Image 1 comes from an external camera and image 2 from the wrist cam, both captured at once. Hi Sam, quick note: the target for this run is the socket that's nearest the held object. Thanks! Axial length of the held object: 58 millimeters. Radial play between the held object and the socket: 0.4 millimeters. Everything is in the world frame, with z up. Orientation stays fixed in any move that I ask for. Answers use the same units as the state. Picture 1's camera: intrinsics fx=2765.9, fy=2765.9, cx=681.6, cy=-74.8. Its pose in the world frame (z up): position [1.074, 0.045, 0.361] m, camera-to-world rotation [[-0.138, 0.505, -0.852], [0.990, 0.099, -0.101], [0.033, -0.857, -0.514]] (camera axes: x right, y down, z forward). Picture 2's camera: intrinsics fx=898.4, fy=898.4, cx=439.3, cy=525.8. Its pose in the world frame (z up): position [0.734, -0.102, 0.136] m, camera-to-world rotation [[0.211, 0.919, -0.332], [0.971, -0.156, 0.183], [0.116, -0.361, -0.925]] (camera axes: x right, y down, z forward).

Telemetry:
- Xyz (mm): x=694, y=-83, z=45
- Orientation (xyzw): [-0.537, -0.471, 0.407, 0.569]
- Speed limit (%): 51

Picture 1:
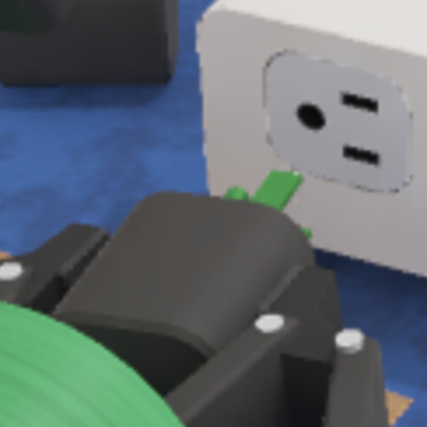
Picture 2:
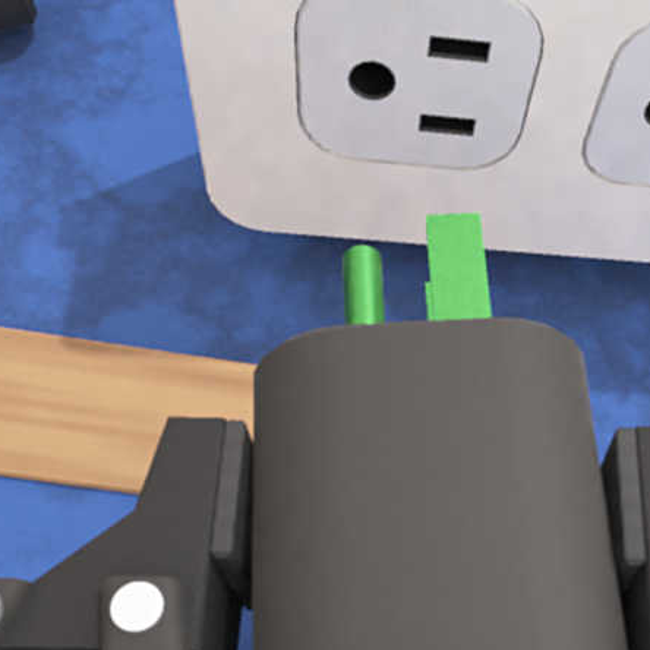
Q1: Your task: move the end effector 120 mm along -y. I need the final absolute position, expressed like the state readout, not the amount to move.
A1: x=694, y=-203, z=45
